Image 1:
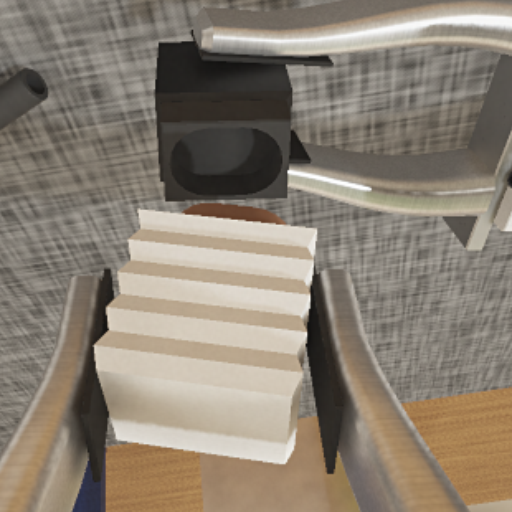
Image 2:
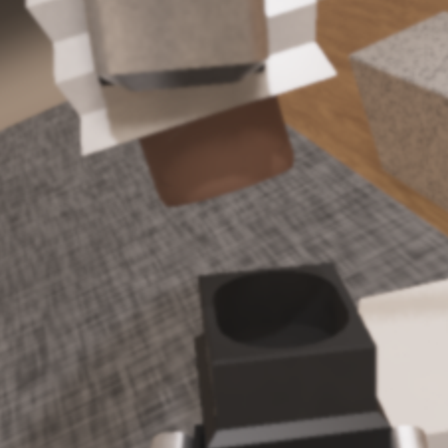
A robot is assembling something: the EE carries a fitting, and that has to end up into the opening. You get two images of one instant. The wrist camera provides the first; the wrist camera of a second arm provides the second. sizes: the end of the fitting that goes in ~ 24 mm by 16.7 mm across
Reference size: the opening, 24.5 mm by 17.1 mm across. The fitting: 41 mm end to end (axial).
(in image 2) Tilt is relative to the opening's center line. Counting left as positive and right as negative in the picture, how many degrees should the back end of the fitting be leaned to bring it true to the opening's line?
-14°

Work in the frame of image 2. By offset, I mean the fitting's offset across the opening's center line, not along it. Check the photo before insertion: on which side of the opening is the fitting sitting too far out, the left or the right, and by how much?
The left, 5.4 mm

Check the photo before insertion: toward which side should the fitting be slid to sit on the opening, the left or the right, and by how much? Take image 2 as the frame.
The right, 5.4 mm

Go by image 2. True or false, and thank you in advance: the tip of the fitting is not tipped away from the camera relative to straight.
True

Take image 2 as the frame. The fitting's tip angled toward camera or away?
toward

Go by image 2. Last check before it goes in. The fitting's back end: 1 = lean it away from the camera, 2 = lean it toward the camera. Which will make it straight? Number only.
2

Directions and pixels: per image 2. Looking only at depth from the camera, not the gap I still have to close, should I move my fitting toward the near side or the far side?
Toward the far side.

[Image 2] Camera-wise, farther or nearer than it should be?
Nearer
